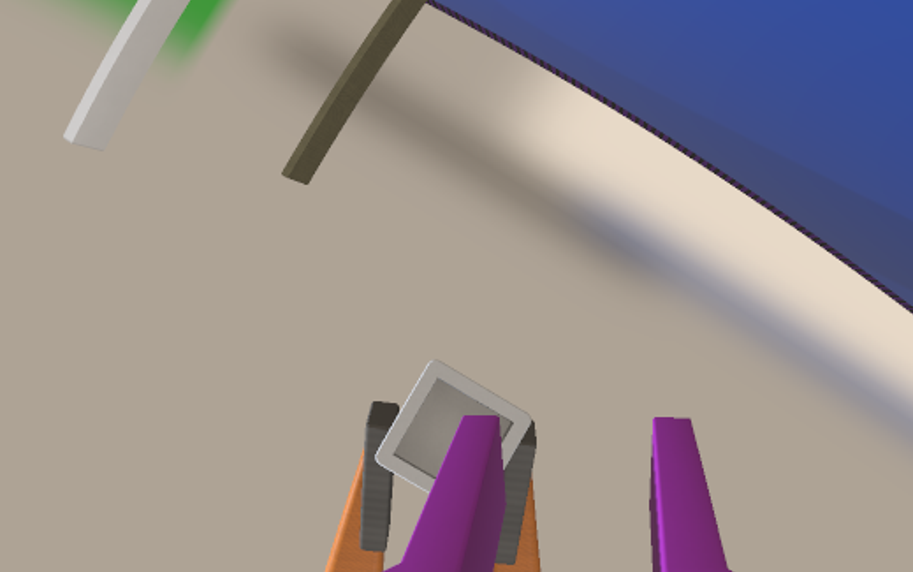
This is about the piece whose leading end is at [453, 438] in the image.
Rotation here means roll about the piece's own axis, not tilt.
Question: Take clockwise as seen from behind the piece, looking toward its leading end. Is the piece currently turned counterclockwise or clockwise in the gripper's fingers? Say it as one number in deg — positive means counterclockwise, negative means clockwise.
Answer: 24
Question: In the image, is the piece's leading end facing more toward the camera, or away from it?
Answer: Toward
